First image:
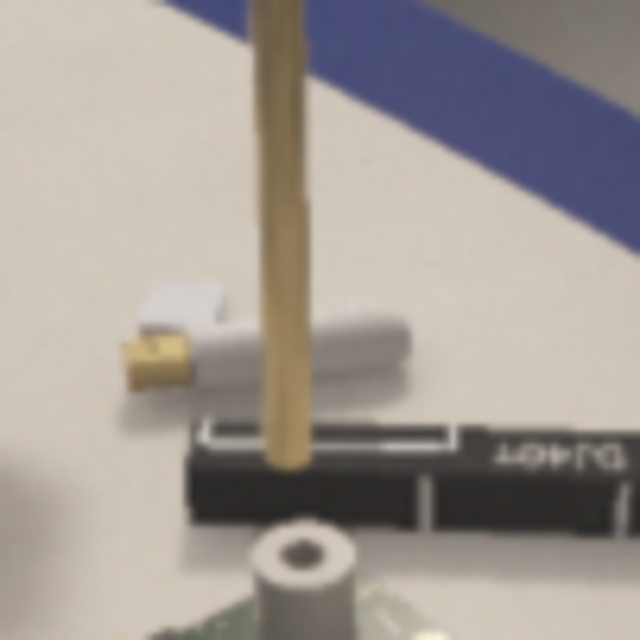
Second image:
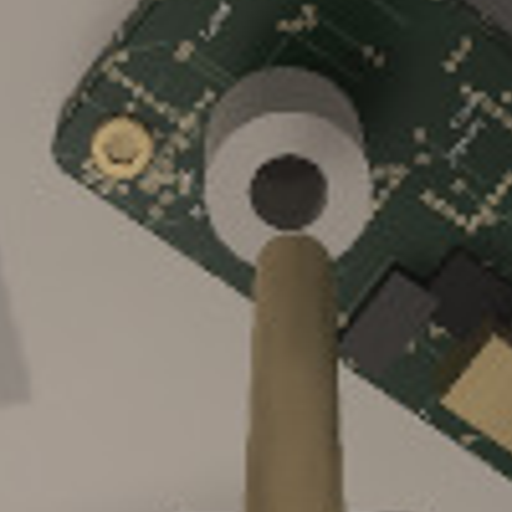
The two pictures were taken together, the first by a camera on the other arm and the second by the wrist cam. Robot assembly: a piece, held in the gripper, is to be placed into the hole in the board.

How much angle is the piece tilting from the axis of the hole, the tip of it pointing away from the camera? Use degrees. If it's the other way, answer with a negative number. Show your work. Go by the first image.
Tip at [288, 454]
50 mm back along its center line: [280, 113]
If it were straight, that would be at [269, 117]
The difference has a component of 3.6 px away from the camera
At about 3.33 px/mm, that's 3.6 / 3.33 = 1.1 mm
Its back end leans asin(1.1 / 50) = 1° that way, so its tip points towards the camera
Answer: -1
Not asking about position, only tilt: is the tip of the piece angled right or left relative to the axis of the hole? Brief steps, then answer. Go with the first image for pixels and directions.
Tip at [288, 454]
50 mm back along its center line: [280, 113]
If it were straight, that would be at [269, 117]
The difference has a component of 11.2 px right
At about 8.35 px/mm, that's 11.2 / 8.35 = 1.3 mm
Its back end leans asin(1.3 / 50) = 1° that way, so its tip points left
Answer: left
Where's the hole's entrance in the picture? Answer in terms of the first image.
[303, 554]
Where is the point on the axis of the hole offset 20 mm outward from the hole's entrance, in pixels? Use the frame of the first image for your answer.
[298, 437]
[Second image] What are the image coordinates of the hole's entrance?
[288, 193]
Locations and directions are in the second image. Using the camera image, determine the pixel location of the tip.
[294, 269]
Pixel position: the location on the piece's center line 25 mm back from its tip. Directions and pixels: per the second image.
[294, 369]
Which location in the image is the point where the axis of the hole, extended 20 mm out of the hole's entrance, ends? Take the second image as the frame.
[295, 262]
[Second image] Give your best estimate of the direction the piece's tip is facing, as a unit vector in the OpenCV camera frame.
[-0.02, -0.30, 0.95]
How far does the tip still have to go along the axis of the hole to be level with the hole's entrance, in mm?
16.8 mm
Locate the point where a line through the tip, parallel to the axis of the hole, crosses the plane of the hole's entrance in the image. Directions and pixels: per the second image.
[288, 210]
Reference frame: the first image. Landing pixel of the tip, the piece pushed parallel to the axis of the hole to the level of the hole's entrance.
[292, 552]
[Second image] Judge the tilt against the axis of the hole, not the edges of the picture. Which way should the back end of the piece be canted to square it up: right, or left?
It should be canted right.
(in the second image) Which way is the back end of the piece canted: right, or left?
It's canted left.
